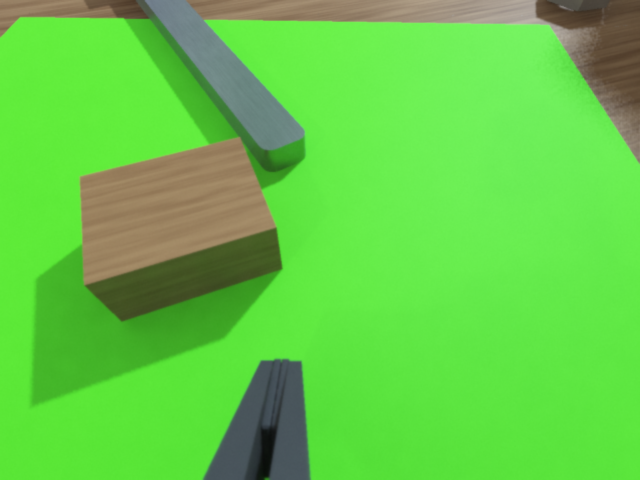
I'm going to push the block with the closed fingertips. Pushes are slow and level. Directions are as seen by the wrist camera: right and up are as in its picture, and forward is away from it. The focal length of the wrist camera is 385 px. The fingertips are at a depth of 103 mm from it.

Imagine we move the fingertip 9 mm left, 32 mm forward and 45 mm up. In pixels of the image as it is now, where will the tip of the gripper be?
(264, 219)

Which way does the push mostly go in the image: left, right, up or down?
up

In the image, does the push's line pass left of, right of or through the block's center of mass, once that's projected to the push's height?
Right of it

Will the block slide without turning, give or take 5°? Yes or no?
No

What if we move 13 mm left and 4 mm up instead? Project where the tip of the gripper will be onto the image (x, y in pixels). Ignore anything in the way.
(232, 364)

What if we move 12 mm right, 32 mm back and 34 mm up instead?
(333, 257)
